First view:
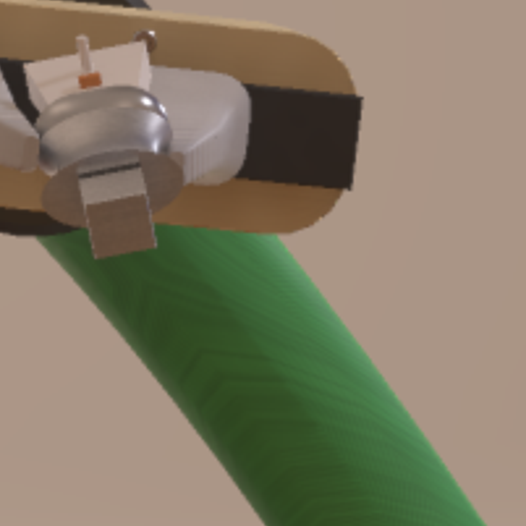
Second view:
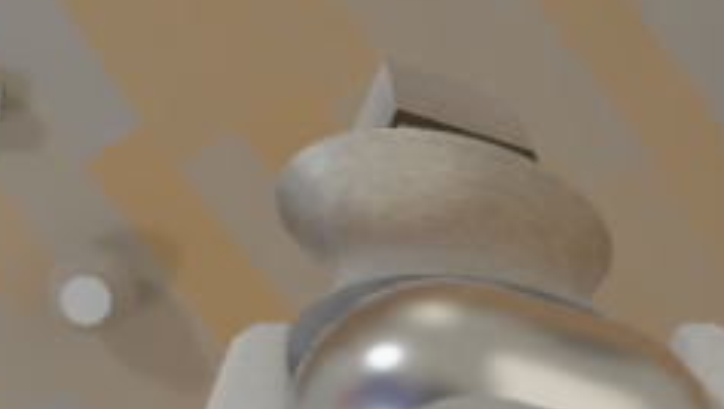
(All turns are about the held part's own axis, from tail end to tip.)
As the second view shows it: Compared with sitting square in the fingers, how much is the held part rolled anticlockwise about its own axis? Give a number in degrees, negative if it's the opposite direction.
-19
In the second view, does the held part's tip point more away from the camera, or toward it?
Away
